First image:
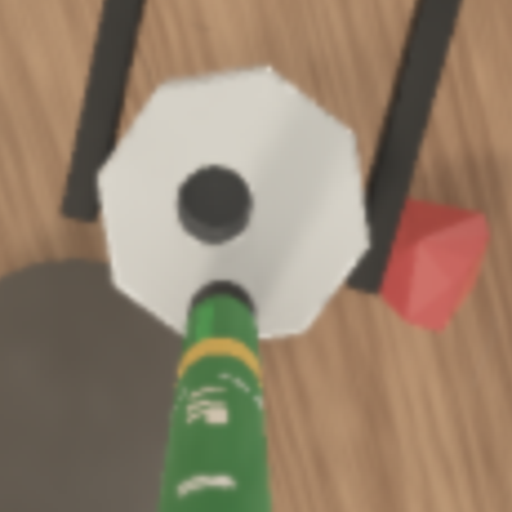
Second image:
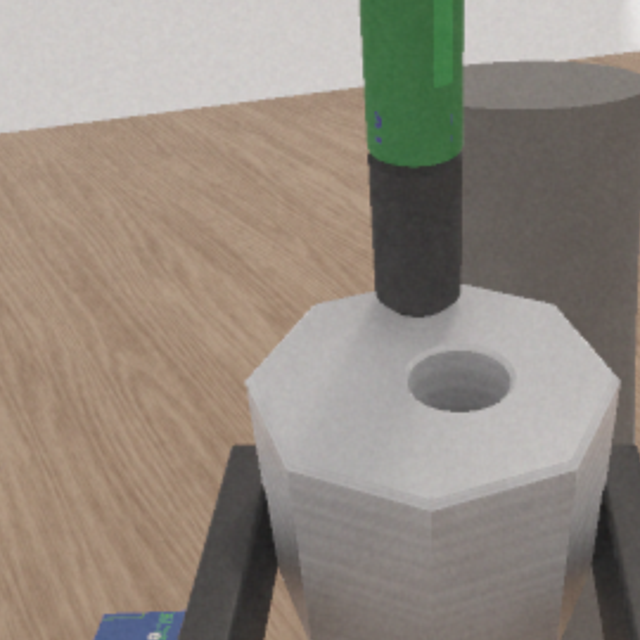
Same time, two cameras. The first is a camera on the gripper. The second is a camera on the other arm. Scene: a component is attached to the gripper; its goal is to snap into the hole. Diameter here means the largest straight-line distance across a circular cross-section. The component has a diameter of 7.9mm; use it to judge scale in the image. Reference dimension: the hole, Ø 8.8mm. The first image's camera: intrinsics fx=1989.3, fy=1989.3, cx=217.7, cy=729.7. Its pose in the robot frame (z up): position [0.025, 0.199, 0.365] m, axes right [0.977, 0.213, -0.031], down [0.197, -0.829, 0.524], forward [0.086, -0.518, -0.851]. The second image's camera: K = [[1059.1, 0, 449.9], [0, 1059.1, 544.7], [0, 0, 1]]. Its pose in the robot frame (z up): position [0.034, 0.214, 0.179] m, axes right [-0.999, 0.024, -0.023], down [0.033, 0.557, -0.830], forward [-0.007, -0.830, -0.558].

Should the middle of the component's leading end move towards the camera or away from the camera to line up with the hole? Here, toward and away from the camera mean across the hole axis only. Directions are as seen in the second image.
Towards

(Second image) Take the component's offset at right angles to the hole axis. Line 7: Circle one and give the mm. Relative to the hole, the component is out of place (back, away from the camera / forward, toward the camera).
Back, away from the camera, 12 mm

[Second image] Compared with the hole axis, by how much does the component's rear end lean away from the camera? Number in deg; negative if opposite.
0

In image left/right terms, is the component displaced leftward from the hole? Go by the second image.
Yes

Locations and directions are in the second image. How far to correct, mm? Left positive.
-4 mm

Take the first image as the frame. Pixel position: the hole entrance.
(214, 205)

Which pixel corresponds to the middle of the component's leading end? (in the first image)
(221, 313)

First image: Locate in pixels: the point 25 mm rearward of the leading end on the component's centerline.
(220, 347)

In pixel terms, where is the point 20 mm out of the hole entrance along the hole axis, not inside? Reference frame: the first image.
(213, 222)

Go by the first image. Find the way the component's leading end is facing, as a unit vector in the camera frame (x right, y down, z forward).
[0.01, -0.34, 0.94]

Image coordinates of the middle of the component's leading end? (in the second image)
(418, 299)

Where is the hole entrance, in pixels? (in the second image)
(459, 376)

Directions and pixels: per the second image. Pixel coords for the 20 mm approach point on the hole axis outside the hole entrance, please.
(461, 149)

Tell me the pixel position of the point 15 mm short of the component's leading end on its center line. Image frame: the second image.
(414, 141)

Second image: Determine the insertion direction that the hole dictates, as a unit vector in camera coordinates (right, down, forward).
[0.00, 0.70, 0.72]

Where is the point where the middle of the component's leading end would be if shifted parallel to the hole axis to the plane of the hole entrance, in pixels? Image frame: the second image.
(418, 300)

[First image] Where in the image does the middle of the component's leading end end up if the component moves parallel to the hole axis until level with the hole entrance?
(221, 313)
